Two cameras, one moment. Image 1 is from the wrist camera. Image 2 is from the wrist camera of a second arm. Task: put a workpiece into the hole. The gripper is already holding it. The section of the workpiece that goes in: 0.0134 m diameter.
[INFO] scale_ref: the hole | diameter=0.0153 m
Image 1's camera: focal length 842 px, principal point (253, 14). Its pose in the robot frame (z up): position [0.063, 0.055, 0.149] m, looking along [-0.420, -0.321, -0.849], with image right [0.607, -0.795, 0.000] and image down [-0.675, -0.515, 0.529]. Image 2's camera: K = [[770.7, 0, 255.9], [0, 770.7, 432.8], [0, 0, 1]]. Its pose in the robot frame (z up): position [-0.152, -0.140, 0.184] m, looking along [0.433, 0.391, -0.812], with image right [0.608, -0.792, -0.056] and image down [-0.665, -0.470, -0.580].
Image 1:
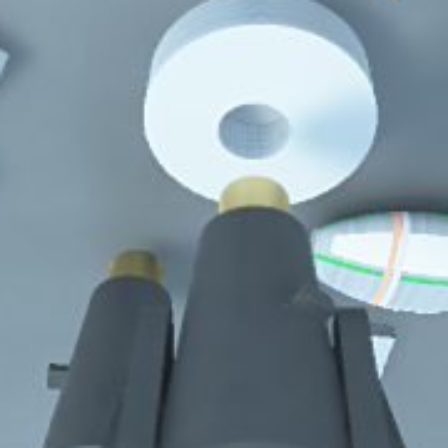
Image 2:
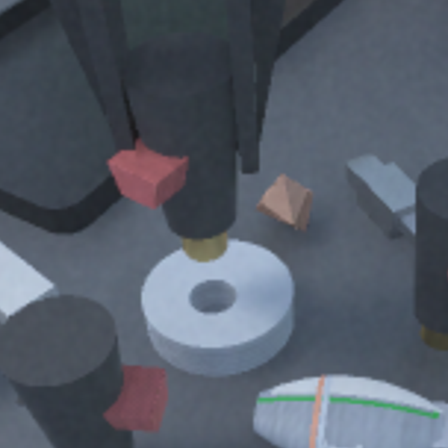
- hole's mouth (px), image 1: (254, 131)
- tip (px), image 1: (254, 200)
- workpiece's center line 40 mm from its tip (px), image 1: (254, 394)
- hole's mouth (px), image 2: (212, 296)
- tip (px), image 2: (205, 247)
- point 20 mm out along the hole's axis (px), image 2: (205, 247)
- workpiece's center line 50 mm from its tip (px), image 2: (183, 86)
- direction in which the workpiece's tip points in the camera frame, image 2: [0.06, 0.58, 0.81]
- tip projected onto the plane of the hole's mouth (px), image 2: (212, 296)
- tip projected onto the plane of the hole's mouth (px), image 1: (254, 131)
